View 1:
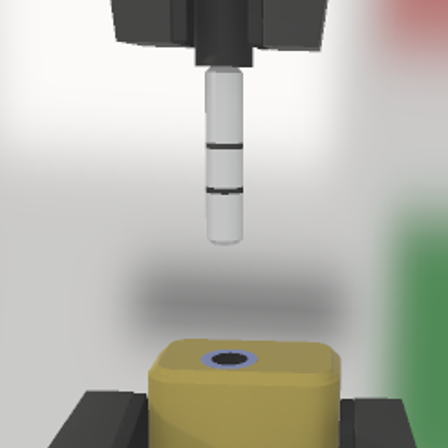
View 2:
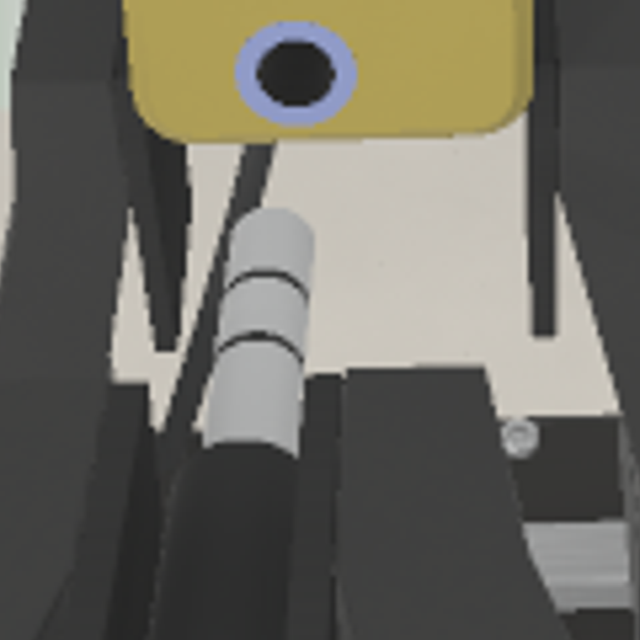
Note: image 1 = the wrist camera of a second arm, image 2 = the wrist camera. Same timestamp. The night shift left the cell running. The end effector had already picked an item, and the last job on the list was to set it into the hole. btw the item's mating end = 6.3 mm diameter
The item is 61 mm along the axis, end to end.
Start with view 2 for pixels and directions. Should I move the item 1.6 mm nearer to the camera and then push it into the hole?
Yes. It's already straight, so go ahead.
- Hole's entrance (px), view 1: (229, 359)
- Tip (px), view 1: (224, 242)
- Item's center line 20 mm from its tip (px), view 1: (224, 127)
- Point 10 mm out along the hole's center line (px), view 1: (229, 306)
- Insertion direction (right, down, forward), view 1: [-0.03, 0.98, 0.20]
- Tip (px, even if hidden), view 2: (273, 235)
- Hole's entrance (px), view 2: (295, 73)
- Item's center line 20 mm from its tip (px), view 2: (255, 400)
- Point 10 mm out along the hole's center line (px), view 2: (289, 135)
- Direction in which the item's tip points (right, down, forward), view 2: [-0.04, -0.43, 0.90]
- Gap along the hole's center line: 21.9 mm
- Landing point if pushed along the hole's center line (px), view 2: (289, 89)
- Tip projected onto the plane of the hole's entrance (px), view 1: (224, 361)
